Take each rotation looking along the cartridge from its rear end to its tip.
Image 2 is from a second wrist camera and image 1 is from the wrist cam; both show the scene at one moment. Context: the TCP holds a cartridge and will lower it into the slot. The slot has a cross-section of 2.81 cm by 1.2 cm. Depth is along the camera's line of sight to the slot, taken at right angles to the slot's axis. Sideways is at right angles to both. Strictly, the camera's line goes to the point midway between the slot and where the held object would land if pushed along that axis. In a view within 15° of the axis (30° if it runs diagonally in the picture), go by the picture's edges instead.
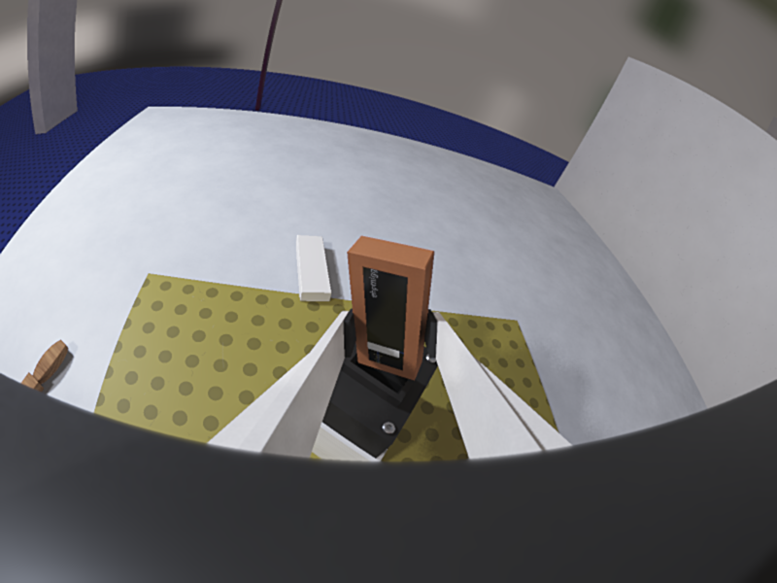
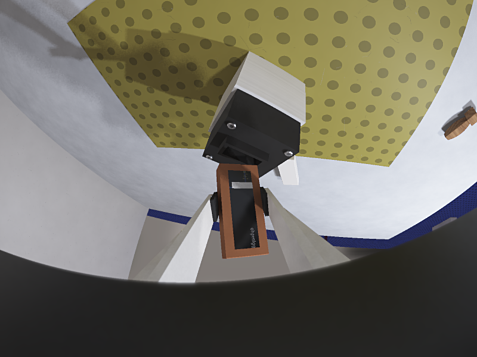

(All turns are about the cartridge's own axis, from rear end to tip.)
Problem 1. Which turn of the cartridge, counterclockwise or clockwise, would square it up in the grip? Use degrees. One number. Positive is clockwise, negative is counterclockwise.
-21

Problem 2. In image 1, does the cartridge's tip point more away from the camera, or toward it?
away

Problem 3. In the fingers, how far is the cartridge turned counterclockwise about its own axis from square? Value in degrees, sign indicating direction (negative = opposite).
-21

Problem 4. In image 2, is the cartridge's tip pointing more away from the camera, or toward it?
away
